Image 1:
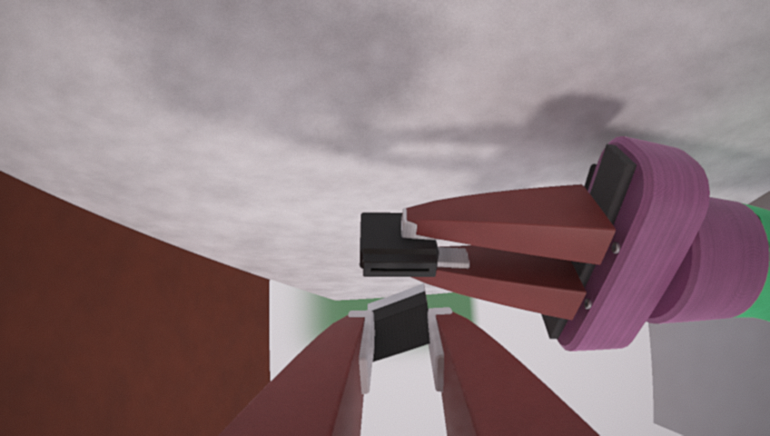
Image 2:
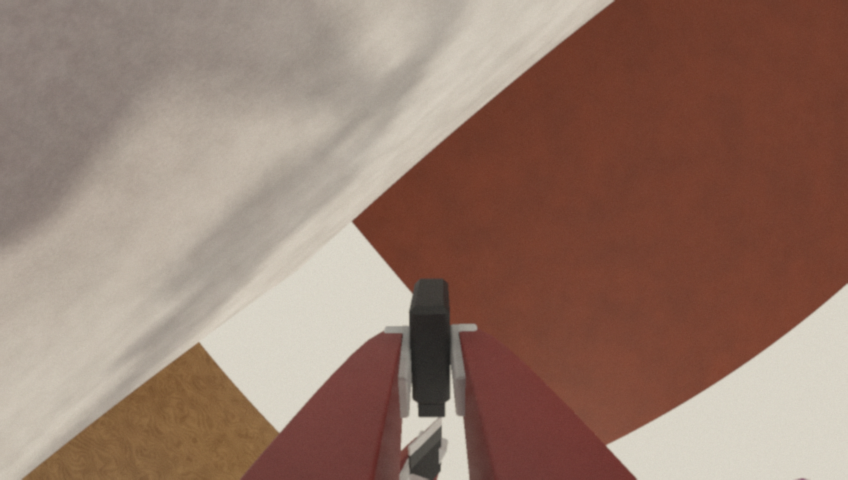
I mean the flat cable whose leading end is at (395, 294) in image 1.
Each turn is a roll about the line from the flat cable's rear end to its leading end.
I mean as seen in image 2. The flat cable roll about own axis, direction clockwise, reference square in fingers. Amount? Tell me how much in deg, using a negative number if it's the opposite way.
23

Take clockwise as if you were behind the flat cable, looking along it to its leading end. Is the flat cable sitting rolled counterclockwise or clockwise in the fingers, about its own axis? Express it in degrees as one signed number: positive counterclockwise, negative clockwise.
23

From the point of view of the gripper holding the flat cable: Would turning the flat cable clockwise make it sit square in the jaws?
yes
